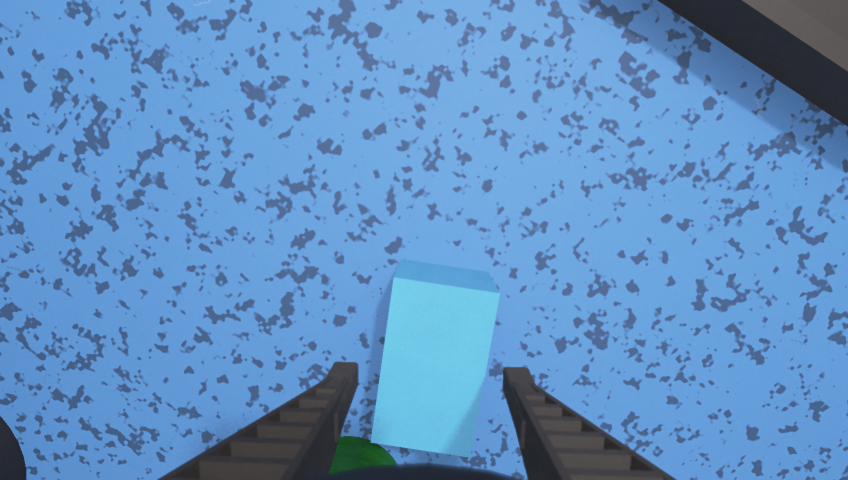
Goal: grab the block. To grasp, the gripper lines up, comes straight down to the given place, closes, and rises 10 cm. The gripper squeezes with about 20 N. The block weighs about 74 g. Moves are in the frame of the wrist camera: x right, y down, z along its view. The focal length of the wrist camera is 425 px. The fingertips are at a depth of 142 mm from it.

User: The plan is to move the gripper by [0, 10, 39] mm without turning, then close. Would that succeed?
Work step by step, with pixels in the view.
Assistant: Open fingertips: [373, 368] and [485, 371]
Their height above the table: 9 mm
Way in: clear.
The fingers overlap it by 24 mm from their tips.
Width at the pads: 38 mm
Once gripped, the pads press on it about 5° from head-on.
Weight: about 74 g
Center of mass: [433, 351], 11 mm horizontally from the middle of where it's gripped
The pads can hold that.
Answer: Yes

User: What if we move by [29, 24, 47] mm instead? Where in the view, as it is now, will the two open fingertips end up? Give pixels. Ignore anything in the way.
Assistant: [439, 393] and [548, 397]

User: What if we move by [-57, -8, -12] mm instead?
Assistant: [165, 361] and [321, 365]

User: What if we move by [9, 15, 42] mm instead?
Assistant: [394, 378] and [505, 381]

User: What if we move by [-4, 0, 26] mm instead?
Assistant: [358, 353] and [479, 356]

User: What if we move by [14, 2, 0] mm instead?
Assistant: [399, 378] and [543, 383]
